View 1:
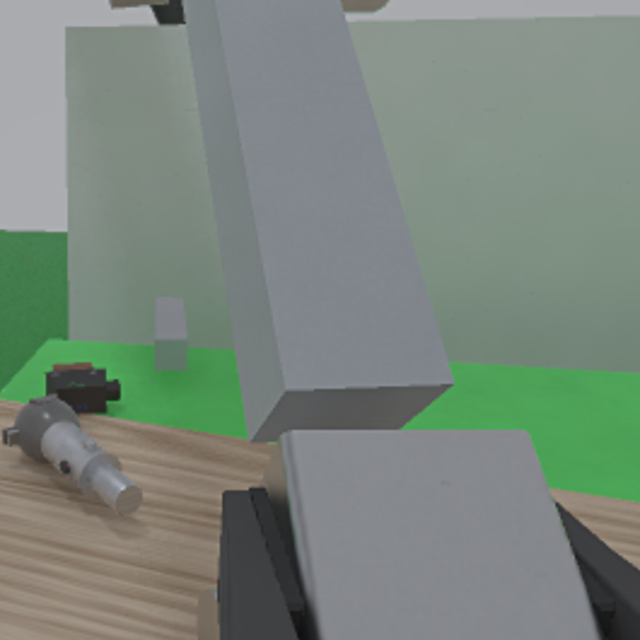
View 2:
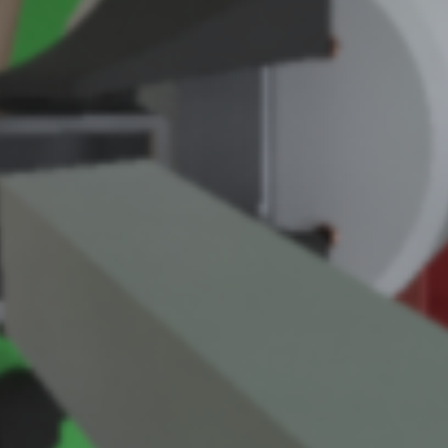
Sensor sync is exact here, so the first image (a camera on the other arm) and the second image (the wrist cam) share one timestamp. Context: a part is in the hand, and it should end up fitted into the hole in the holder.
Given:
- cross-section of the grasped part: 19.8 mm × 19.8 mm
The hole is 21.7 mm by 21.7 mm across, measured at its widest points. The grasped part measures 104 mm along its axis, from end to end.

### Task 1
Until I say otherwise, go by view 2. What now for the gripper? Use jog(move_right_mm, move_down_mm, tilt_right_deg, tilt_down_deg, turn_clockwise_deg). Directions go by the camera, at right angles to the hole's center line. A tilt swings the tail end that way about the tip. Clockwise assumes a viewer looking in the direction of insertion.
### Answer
jog(0.4, -1.8, -9, -3, 3)
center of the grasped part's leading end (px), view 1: [343, 416]
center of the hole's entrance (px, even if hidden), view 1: [373, 481]
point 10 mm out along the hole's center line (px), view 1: [356, 405]
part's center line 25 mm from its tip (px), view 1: [306, 246]
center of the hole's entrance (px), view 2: [70, 218]
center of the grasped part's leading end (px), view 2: [77, 245]
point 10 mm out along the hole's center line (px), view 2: [82, 233]
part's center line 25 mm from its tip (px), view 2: [146, 305]
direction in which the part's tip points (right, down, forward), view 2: [-0.25, -0.16, 0.95]
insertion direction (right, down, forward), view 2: [-0.10, -0.11, 0.99]
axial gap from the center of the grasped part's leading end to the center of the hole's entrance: 8.8 mm
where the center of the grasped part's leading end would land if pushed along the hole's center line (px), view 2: [67, 231]
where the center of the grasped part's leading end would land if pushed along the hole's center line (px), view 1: [357, 482]

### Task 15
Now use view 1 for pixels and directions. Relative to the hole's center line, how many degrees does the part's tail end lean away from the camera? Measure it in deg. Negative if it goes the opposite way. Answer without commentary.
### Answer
-9

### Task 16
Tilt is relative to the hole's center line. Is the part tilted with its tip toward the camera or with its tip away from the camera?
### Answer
It's tilted 9° with its tip away from the camera.
